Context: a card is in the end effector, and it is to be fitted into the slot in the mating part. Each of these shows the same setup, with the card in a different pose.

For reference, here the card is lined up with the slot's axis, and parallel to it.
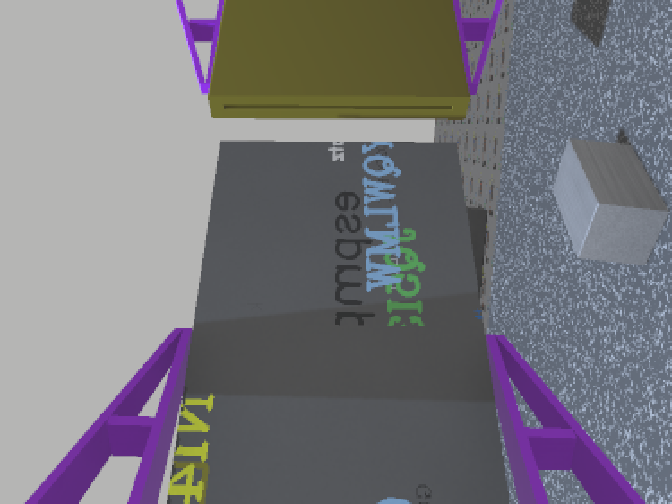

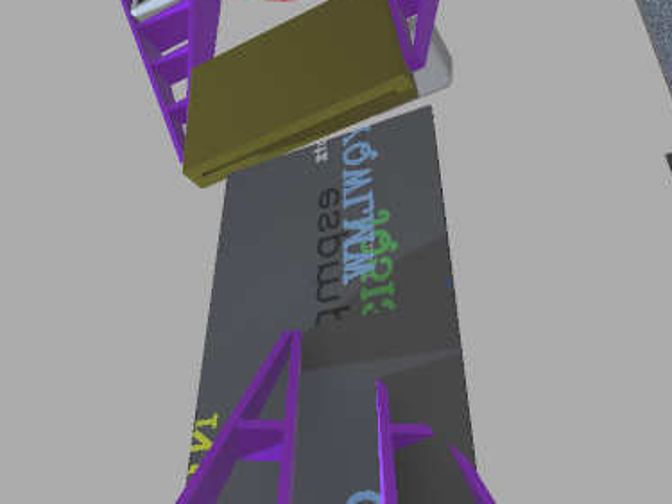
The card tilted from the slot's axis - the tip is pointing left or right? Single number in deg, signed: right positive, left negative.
+6
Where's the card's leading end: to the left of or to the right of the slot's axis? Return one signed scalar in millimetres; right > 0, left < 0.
+6.2
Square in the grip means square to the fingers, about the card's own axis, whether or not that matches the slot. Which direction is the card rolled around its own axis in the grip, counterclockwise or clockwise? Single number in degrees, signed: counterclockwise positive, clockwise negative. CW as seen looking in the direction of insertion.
+30
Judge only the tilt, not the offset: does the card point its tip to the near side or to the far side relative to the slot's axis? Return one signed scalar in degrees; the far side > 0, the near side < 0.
-3
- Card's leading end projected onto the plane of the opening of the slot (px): x=320, y=122

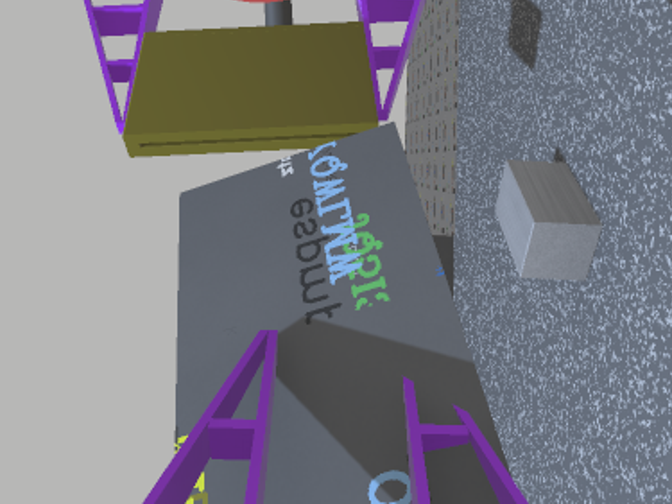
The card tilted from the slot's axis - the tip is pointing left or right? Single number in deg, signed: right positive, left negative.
-5
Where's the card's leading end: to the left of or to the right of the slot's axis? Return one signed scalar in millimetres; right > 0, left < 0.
+8.0
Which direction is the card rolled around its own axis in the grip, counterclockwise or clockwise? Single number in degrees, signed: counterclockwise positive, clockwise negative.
+17
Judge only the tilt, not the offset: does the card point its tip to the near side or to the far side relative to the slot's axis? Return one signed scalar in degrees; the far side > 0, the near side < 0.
+4
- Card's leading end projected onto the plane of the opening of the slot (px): x=284, y=135

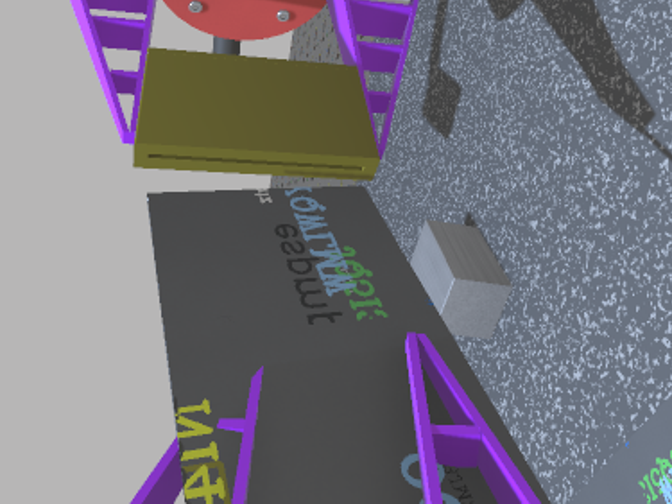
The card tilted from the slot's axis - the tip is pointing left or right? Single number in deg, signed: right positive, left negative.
-11
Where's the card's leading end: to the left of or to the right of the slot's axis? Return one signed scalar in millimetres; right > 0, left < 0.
0.0
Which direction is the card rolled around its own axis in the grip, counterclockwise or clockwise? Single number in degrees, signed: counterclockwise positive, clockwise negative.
-11
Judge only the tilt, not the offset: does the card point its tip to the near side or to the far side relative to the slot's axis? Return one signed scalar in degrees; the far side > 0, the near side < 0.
+11
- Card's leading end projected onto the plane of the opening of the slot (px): x=259, y=162

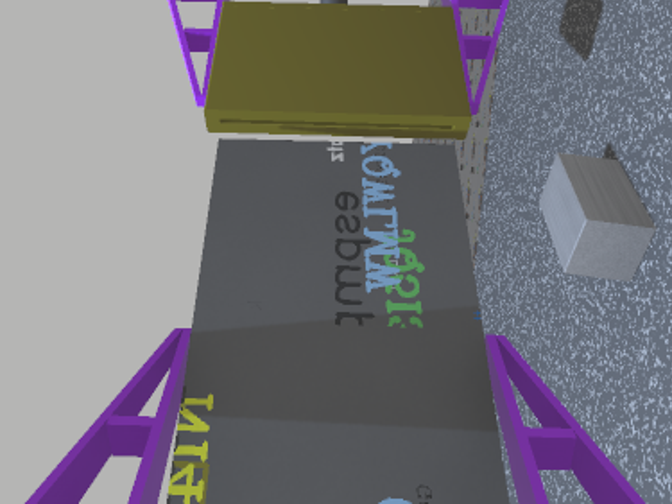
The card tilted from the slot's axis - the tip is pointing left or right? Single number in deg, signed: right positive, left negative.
0
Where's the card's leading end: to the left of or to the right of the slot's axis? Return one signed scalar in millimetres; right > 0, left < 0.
-0.1
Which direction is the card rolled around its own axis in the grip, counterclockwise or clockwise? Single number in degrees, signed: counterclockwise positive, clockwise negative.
-2
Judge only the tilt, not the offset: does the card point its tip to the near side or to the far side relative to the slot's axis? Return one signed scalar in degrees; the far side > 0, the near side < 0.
0
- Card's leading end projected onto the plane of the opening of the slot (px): x=336, y=124

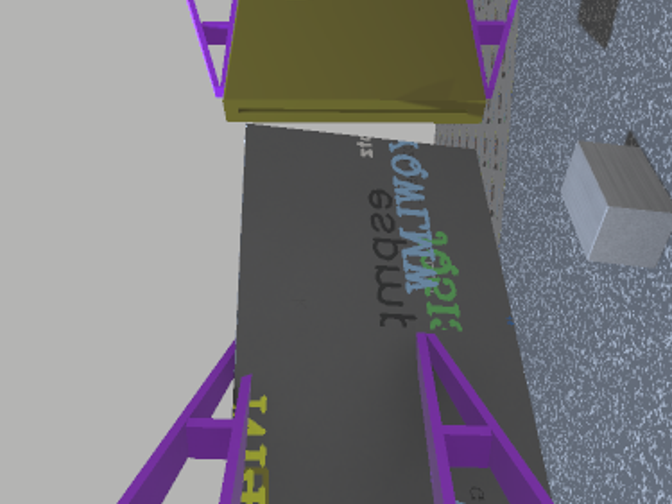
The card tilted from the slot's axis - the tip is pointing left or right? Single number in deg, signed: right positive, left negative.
-3
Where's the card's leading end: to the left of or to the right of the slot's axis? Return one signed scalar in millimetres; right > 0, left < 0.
+2.4
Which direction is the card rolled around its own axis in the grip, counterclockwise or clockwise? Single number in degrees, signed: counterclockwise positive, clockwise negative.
-15
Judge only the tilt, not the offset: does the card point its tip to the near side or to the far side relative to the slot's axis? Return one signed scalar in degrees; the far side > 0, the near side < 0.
-3
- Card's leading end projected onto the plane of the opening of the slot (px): x=363, y=105

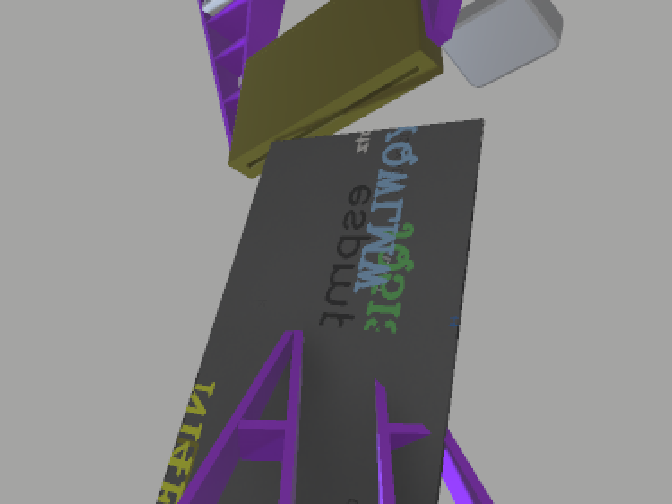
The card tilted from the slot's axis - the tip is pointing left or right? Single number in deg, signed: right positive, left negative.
+11
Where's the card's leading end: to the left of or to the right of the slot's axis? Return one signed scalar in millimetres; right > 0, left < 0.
+9.4
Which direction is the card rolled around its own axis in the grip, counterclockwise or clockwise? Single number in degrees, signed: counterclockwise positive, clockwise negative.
+32
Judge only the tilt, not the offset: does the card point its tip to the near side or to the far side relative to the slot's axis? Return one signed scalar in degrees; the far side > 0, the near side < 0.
-10
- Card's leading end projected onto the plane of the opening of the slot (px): x=366, y=107

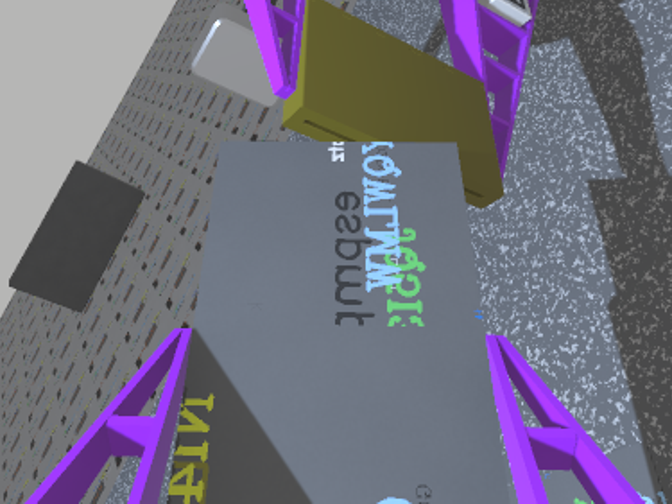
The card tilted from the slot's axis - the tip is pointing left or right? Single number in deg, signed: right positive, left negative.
0
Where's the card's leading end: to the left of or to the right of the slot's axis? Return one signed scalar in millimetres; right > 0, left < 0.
-14.4
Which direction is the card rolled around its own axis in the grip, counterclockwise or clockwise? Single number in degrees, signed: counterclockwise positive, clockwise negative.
0
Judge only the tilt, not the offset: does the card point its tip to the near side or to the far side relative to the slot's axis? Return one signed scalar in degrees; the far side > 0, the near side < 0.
+1
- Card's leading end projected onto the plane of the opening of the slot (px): x=337, y=137
